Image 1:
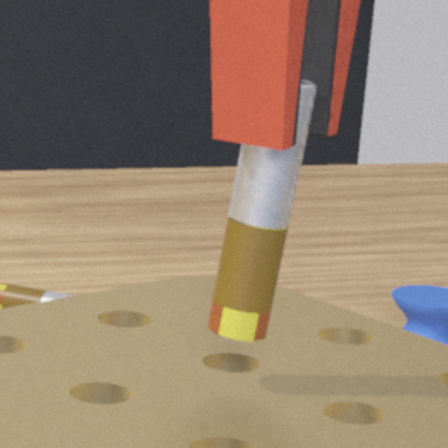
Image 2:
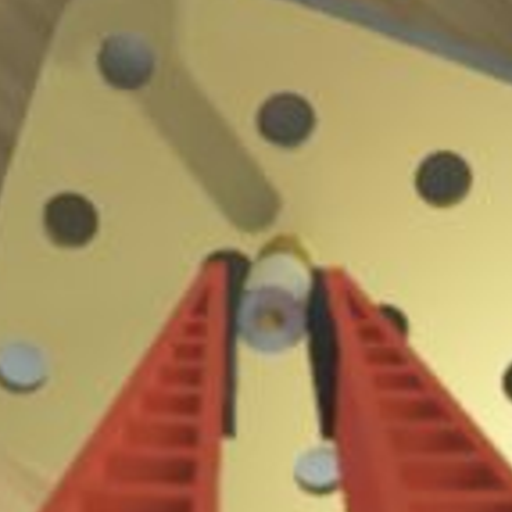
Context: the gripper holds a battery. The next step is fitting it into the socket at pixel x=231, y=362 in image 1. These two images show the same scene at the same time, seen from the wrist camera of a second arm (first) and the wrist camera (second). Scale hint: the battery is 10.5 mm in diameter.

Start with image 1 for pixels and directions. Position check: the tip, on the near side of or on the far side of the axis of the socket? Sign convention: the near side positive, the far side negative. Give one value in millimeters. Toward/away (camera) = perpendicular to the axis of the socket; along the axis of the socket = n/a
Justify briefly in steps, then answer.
Image 1: tip at (236, 333), socket at (231, 362)
Image 2: tip at (285, 262), socket at (227, 276)
Let g be the gap along the axis, d the offset away from image 1's camera, and s the offset to the right in image 1
s ≈ 0.4 mm
In image 1 it looks 5.1 mm out along the axis: 0.95 g + 0.32 d = 5.1
In image 2 it looks 10.3 mm across the axis (right is positive): -0.9 d - 0.44 s = 10.3
Solving: g = 9.3 mm, d = -11.6 mm
Final answer: 11.6
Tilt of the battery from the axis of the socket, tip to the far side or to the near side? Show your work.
If it were straight, the battery would be seen about 73° from end-on
It's seen about 75° from end-on
Its tail end leans 75 - 73 = 2° to the far side, so its tip points to the near side
Final answer: Near side
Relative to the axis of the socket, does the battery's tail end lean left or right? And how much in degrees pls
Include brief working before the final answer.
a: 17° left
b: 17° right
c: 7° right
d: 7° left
Tip at (236, 333)
30 mm back along its center line: (269, 163)
If it were straight, that would be at (249, 161)
The difference has a component of 20.3 px right
At about 5.97 px/mm, that's 20.3 / 5.97 = 3.4 mm
Its tail end leans asin(3.4 / 30) = 7° that way, so its tip points left
Final answer: c
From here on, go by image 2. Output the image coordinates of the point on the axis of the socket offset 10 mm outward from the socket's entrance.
(226, 292)
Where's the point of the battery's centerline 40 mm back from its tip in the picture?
(272, 314)
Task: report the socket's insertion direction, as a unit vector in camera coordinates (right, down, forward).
[0.04, -0.22, 0.97]
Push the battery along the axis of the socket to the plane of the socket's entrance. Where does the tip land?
(283, 248)
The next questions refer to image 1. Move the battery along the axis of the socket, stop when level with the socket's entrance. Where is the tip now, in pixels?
(232, 383)
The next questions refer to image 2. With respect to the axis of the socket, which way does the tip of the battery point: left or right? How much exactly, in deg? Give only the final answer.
Right, 5°
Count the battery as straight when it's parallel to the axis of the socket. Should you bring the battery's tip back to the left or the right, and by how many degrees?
The left, 5°
